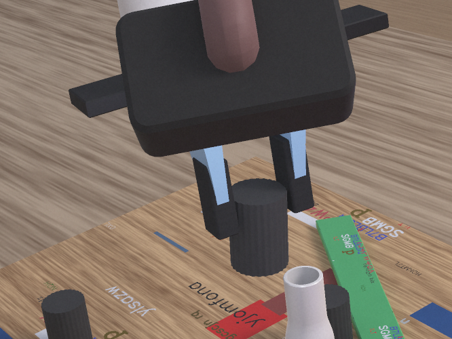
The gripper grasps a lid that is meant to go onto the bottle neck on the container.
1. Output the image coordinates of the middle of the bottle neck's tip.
[302, 275]

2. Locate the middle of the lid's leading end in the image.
[259, 261]

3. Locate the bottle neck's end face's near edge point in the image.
[304, 286]

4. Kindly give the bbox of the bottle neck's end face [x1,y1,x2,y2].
[283, 265, 322, 286]

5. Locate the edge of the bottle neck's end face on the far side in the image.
[301, 265]

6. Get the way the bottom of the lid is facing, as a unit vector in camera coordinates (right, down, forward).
[0.05, 0.91, 0.42]

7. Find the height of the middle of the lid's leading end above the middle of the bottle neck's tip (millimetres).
5

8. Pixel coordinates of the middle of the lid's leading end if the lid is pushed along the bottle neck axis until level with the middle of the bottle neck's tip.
[261, 273]

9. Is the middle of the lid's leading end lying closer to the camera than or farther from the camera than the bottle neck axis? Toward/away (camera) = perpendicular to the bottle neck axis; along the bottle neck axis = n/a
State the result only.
Farther

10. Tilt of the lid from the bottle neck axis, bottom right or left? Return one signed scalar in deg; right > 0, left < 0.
-4.3

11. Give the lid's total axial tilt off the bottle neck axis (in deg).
4.3

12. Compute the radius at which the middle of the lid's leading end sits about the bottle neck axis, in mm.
17
